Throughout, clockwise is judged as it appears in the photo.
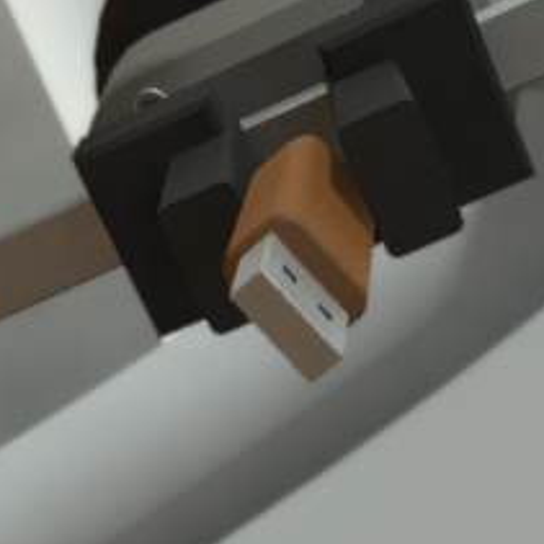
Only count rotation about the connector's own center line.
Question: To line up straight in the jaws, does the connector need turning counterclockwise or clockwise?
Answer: Clockwise
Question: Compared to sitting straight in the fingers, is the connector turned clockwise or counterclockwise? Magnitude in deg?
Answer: 18 degrees counterclockwise
